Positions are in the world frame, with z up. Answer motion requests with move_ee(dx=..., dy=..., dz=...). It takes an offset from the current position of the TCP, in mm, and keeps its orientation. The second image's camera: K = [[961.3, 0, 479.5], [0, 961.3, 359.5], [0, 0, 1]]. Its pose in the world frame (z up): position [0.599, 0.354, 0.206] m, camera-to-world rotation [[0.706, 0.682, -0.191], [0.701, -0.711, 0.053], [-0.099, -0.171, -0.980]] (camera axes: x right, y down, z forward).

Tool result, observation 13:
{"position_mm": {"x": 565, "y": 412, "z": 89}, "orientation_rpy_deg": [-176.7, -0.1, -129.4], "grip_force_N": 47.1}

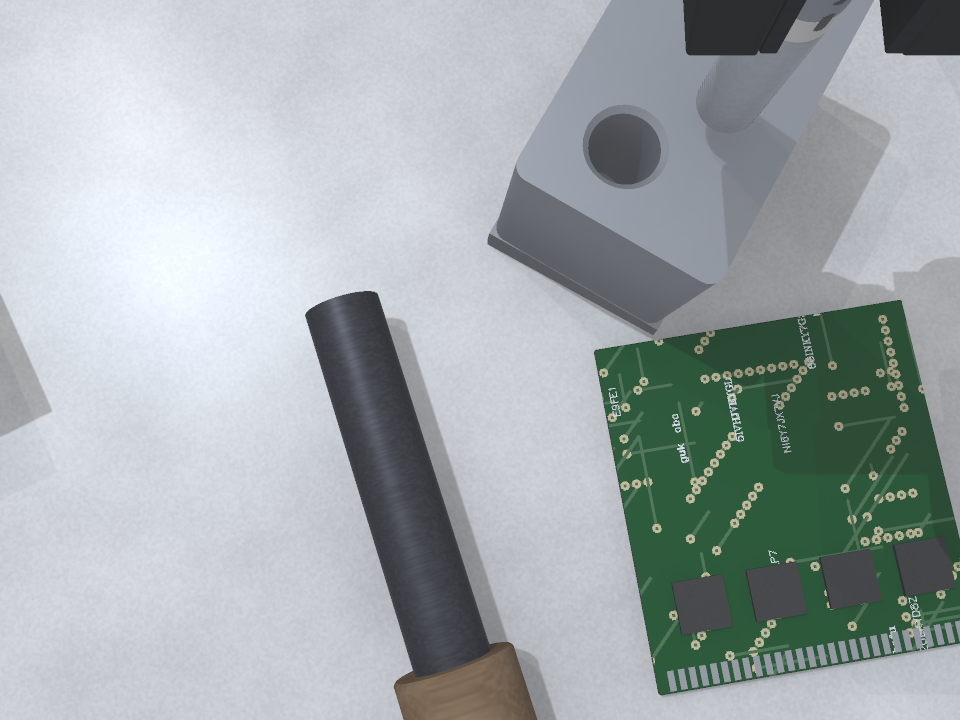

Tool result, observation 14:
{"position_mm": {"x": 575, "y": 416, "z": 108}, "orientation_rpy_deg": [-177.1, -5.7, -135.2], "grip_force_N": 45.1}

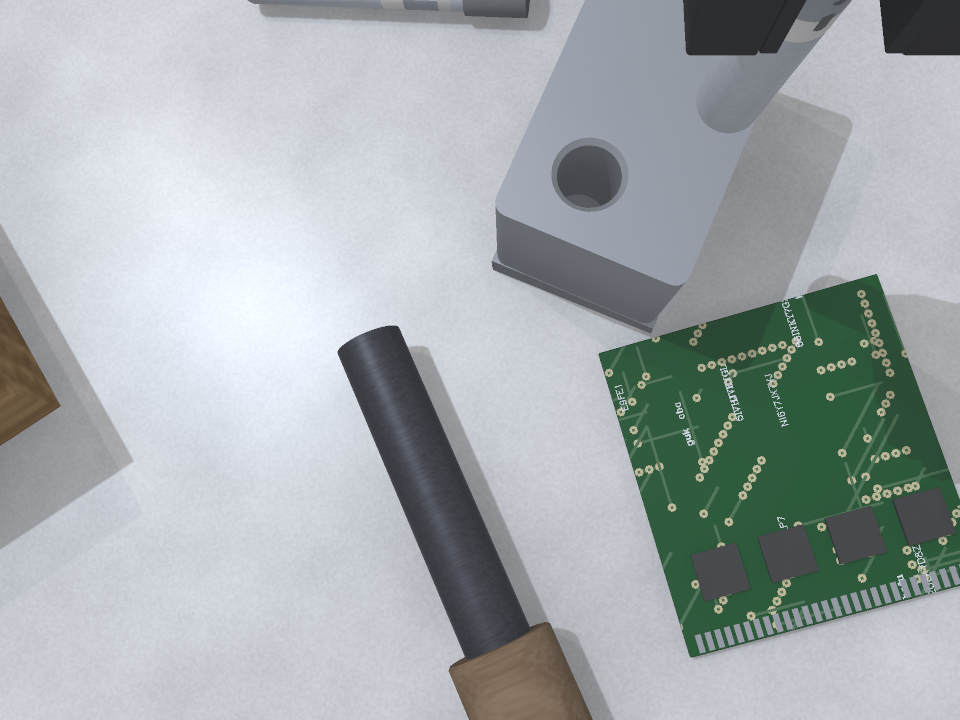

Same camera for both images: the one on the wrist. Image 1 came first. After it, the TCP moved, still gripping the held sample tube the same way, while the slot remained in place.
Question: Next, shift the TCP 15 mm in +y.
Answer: move_ee(dx=0, dy=15, dz=0)

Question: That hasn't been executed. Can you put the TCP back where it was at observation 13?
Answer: move_ee(dx=-10, dy=-4, dz=-19)
